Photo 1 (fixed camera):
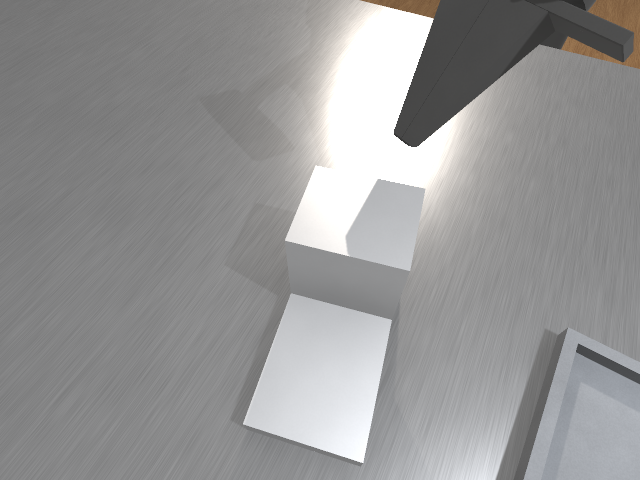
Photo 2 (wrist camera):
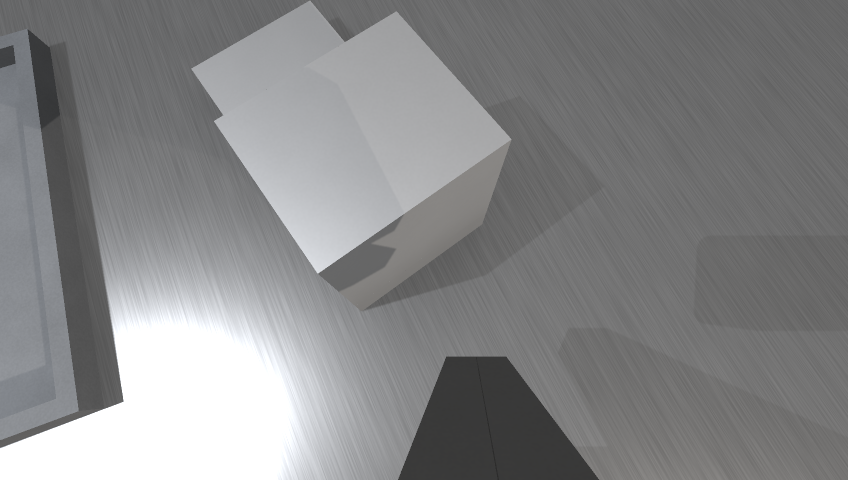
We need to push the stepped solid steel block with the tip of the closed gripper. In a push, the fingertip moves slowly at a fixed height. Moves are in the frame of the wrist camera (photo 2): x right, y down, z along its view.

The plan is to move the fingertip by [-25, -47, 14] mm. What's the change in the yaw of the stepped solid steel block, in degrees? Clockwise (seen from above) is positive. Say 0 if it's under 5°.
0

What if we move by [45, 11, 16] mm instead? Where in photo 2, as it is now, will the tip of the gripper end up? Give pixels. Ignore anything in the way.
[638, 393]

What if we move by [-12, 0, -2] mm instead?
[421, 372]

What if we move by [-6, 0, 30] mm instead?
[441, 339]

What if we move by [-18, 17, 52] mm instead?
[404, 374]

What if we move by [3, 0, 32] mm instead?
[471, 338]

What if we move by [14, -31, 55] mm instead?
[497, 236]

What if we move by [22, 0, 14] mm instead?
[553, 354]
